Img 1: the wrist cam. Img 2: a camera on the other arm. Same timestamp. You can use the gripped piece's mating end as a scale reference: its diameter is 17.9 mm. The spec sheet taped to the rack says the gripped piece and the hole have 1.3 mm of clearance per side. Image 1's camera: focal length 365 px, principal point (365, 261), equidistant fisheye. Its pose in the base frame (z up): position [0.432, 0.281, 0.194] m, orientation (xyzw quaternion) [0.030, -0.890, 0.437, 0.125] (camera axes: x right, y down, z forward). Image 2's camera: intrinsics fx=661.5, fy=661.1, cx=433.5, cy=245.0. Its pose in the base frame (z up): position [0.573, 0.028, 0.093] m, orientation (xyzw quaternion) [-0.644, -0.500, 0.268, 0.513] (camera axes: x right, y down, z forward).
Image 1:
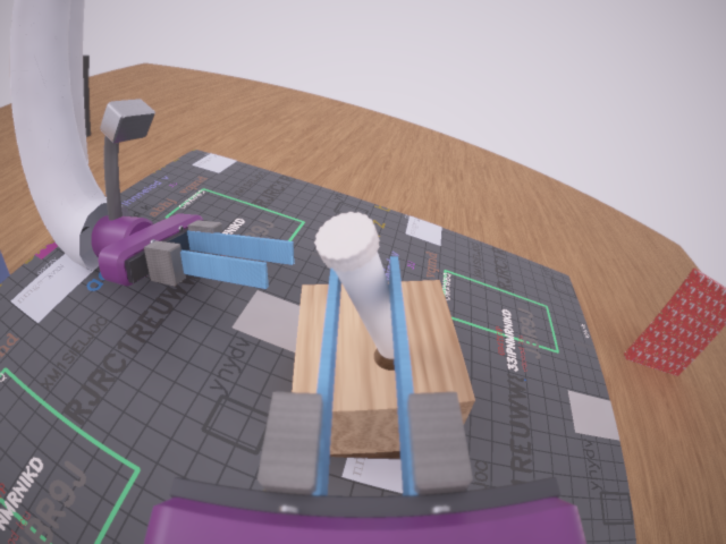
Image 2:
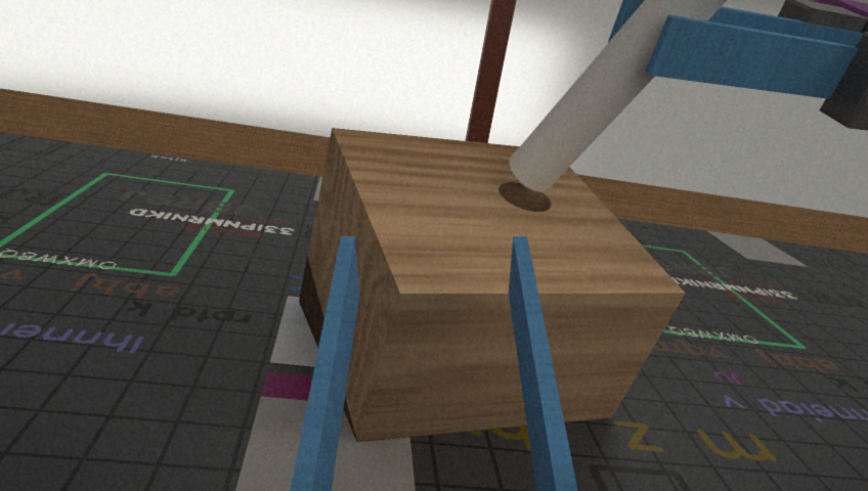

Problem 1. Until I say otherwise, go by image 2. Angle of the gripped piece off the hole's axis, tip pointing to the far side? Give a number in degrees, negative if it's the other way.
6
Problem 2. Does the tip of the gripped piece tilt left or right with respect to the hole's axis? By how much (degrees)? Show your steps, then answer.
Tip at (527, 175)
50 mm back along its center line: (622, 69)
If it were straight, that would be at (578, 41)
The difference has a component of 51.0 px right
At about 3.16 px/mm, that's 51.0 / 3.16 = 16.1 mm
Its tail end leans asin(16.1 / 50) = 19° that way, so its tip points left
Final answer: Left, 19 deg
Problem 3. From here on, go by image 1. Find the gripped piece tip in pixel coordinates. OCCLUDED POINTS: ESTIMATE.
(393, 344)
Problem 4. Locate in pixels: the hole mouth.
(391, 356)
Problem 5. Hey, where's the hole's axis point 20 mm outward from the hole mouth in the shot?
(393, 333)
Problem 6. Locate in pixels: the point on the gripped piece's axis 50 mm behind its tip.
(373, 299)
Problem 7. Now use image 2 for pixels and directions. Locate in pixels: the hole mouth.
(525, 196)
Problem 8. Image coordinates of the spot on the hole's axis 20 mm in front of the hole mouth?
(543, 148)
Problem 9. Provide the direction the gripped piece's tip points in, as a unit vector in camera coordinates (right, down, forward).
[-0.51, 0.60, 0.61]
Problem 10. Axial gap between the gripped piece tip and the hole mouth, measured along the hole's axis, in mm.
8.5 mm
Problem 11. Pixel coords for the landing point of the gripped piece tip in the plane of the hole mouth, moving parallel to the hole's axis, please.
(520, 194)
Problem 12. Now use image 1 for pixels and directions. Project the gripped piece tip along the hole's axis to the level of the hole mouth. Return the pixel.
(392, 354)
